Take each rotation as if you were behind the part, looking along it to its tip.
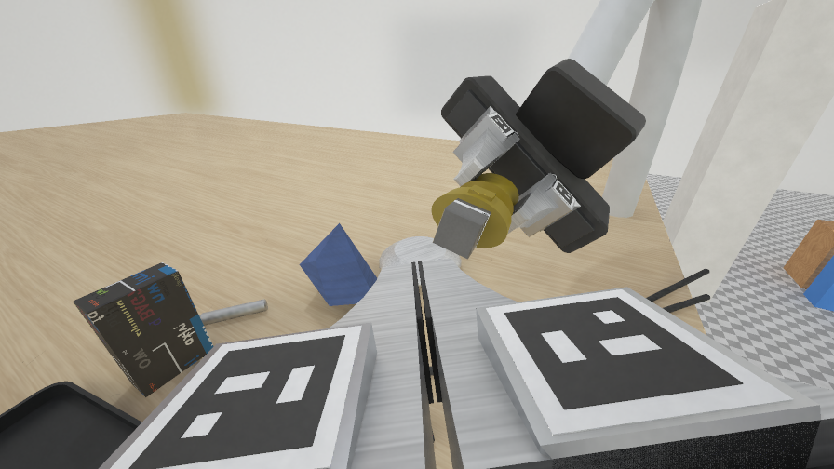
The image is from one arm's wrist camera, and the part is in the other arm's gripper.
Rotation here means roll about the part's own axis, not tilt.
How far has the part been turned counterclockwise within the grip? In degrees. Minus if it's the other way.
-26
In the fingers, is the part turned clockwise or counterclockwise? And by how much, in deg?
26 deg clockwise
